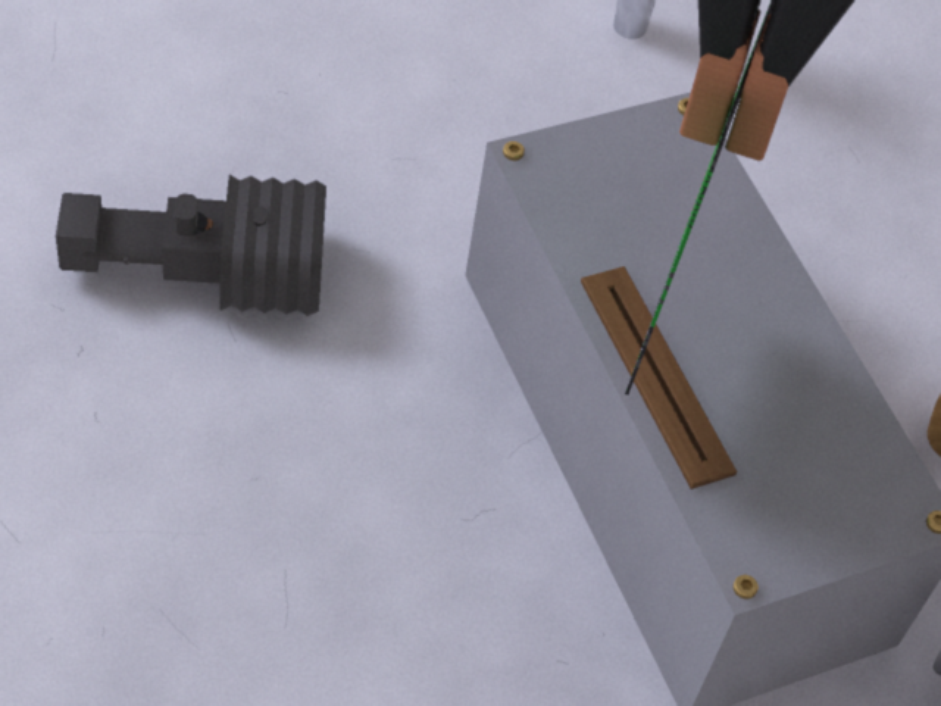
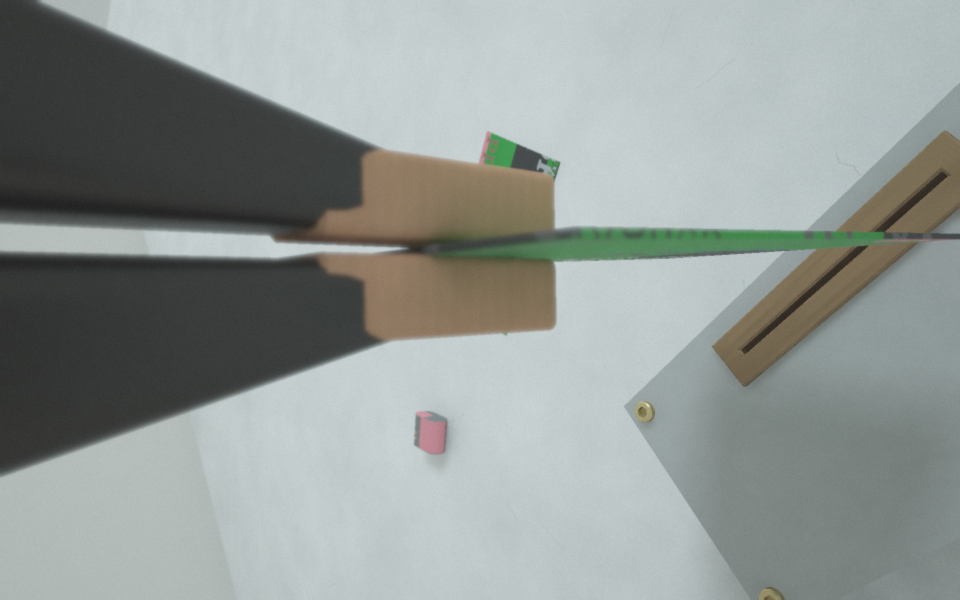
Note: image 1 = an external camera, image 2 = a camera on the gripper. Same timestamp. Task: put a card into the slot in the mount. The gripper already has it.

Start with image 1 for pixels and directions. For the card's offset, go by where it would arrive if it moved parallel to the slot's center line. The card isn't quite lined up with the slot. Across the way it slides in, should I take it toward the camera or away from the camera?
toward
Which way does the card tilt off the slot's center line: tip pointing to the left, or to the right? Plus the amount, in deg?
left, 2°
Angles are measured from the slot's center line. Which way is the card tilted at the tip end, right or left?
Left
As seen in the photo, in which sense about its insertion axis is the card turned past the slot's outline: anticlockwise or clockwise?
clockwise
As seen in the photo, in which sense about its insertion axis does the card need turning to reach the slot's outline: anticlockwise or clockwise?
anticlockwise
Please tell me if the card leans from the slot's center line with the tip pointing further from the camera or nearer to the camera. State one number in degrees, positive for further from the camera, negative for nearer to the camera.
2
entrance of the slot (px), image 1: [657, 370]
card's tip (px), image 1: [658, 306]
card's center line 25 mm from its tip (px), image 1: [681, 246]
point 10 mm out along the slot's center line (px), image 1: [664, 348]
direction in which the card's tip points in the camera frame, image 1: [-0.13, 0.53, 0.84]
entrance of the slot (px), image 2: [831, 273]
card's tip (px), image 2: [789, 248]
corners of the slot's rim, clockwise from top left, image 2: [742, 347], [937, 174], [943, 179], [746, 352]
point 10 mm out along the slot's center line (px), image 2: [810, 272]
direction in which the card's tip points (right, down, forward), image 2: [0.79, -0.06, 0.61]
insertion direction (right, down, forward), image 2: [0.77, -0.02, 0.63]
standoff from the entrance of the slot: 23 mm
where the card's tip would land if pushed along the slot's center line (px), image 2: [839, 251]
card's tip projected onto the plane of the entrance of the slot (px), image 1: [642, 359]
